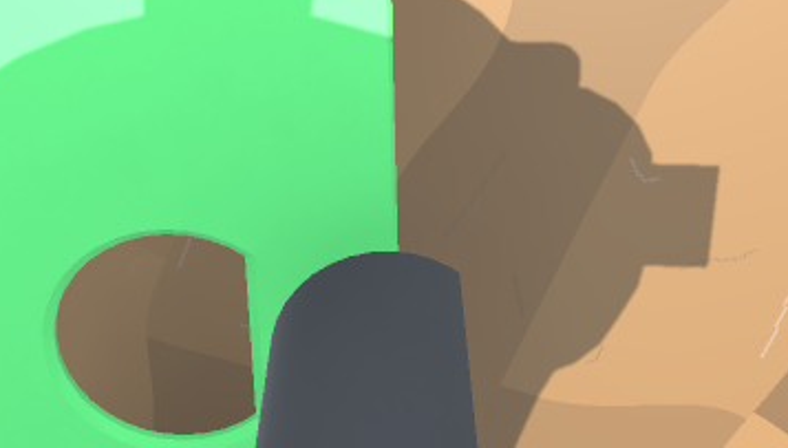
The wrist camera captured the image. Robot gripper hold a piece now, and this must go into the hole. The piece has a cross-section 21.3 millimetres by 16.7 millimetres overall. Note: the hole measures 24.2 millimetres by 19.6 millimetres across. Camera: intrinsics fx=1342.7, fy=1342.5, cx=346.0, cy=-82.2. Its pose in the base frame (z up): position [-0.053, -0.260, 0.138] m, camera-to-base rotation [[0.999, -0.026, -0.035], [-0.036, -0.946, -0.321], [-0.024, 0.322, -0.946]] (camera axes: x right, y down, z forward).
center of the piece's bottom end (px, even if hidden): (387, 350)
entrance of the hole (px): (174, 345)
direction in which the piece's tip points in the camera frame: [0.03, -0.26, 0.97]
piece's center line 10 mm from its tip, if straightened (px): (388, 425)
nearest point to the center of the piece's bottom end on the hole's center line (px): (160, 402)
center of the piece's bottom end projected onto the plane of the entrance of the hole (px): (387, 295)
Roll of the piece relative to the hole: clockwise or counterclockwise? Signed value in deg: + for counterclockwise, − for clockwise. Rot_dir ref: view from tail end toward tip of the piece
-3.0
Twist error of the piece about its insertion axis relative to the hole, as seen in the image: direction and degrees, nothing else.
clockwise 3.0°
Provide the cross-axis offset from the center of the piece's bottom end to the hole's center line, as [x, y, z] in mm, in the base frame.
[-21.2, -5.3, 0.0]
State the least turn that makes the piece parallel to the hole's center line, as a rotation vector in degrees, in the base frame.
[4, 0, 0]
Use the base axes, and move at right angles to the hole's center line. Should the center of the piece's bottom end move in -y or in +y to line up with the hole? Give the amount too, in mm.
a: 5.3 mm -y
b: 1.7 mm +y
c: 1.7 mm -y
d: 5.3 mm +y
a
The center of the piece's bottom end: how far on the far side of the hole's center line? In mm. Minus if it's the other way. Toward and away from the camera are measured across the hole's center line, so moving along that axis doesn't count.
-8.4
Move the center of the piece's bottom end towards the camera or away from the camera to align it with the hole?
away
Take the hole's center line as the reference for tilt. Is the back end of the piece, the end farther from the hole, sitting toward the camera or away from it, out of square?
Toward the camera
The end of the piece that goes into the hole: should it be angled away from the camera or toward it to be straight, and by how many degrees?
Toward the camera, 3.7°
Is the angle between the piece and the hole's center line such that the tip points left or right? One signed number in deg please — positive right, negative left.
0.7
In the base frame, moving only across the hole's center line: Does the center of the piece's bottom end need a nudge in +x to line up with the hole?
no
